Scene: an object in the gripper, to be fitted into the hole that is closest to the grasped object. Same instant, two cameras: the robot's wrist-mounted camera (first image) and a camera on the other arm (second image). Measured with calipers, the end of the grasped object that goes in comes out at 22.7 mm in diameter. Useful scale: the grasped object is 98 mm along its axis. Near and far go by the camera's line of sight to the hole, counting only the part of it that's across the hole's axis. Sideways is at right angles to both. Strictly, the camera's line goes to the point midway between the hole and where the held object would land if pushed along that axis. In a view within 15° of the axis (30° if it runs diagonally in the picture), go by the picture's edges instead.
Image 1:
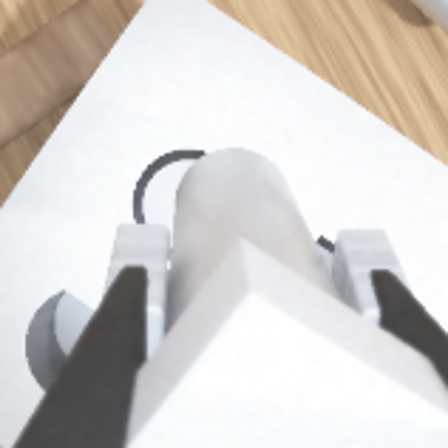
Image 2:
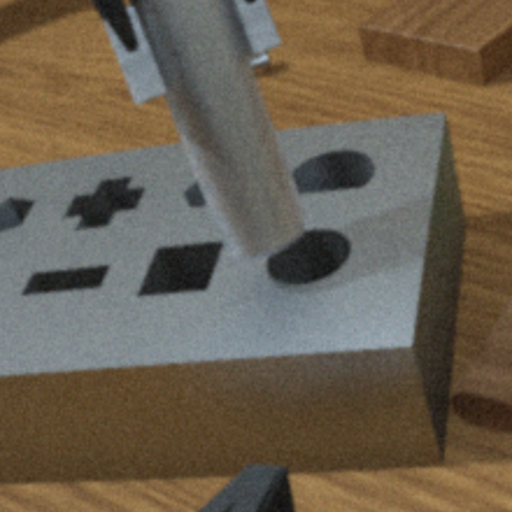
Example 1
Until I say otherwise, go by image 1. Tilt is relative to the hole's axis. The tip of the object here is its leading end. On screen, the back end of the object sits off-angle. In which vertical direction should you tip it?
Up
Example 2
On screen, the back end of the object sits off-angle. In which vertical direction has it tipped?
Down
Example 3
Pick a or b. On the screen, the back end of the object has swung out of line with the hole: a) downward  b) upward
a
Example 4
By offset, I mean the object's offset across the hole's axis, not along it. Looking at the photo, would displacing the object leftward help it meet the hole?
Yes
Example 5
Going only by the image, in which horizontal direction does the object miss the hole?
Rightward
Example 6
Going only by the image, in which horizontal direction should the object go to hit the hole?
Leftward
